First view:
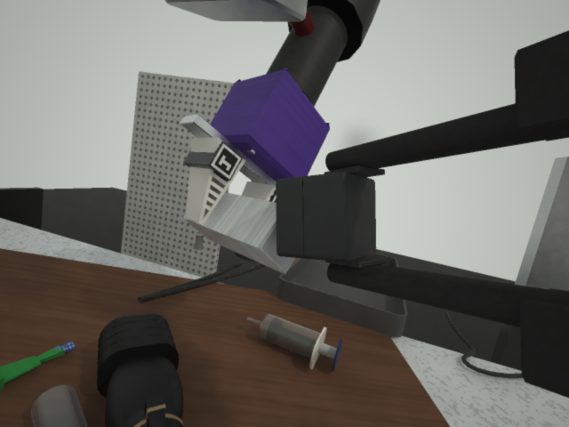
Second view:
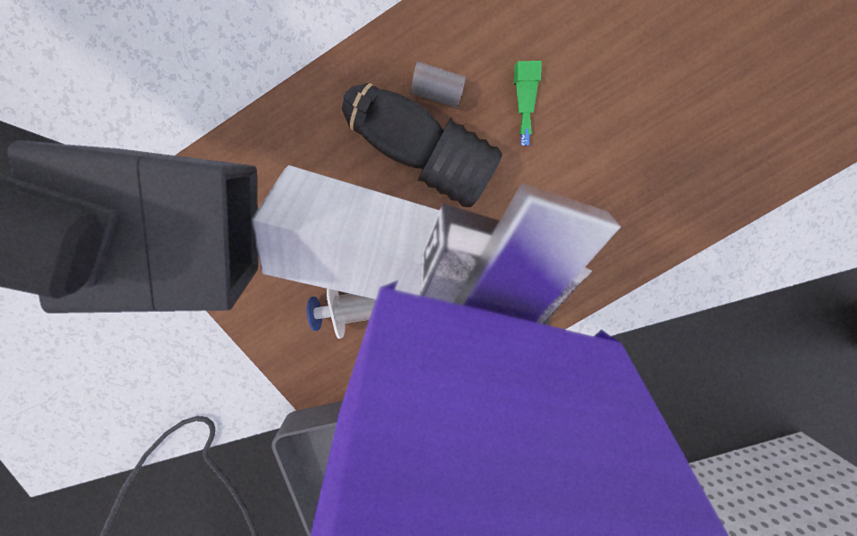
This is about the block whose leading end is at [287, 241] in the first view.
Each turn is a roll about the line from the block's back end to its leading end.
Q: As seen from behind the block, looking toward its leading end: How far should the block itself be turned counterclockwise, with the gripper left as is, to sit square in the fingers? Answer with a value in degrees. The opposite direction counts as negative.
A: -11
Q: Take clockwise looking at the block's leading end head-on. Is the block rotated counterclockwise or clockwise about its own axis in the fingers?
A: Clockwise
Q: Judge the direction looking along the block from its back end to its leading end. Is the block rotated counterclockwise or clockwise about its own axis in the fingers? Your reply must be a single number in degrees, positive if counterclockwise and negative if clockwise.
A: 11
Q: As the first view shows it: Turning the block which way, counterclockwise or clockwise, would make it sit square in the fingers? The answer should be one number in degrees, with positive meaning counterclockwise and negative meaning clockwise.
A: 11
